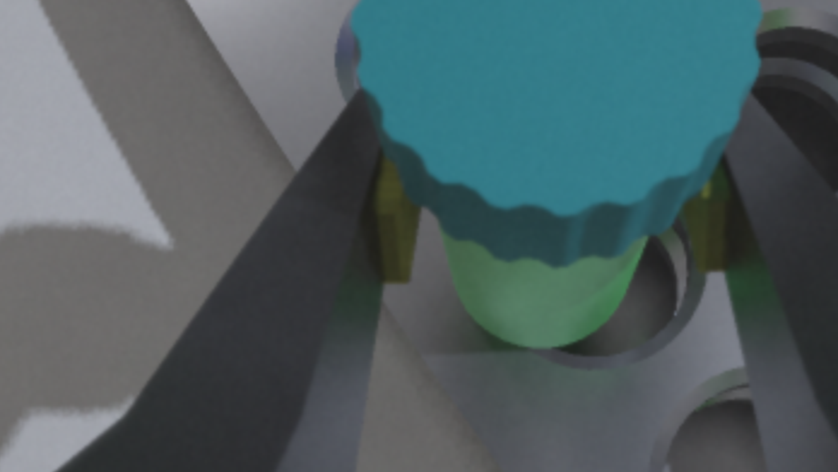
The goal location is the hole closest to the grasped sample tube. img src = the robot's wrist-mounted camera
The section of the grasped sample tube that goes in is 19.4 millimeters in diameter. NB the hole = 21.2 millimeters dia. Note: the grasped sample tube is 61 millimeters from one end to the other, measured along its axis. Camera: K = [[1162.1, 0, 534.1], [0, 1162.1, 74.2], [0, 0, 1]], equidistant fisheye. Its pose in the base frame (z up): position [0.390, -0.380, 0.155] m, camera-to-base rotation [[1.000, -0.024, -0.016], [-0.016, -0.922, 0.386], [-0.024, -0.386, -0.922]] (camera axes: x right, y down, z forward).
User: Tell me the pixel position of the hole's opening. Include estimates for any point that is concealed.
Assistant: (594, 257)
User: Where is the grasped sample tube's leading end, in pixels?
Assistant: (540, 261)
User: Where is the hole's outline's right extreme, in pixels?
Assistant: (692, 256)
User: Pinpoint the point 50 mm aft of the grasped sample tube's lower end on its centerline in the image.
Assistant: (553, 85)
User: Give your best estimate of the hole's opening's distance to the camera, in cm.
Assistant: 12.6 cm
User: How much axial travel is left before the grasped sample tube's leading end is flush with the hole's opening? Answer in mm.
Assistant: Can't tell exactly from nearly end-on: about 0 to 8 mm. A look from the side would settle it.
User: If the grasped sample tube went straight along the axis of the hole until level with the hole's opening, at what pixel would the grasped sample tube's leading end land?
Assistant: (541, 262)
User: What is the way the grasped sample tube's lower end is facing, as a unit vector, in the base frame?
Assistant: [-0.03, 0.00, -1.00]
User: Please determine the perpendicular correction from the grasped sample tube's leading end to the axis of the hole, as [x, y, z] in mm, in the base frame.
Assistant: [5.8, 0.3, 0.0]
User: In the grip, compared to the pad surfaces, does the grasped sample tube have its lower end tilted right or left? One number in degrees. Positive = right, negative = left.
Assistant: -2
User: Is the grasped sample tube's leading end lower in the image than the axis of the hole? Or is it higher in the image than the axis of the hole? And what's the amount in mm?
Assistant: lower, 0.4 mm
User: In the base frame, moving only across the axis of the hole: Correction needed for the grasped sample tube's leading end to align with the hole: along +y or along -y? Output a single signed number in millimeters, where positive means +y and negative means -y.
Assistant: 0.3
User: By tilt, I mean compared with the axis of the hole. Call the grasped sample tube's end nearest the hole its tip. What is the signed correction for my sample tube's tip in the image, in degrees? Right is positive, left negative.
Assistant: 2°
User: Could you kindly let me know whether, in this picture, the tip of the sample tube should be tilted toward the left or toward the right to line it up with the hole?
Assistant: The tip should be tilted toward the right.
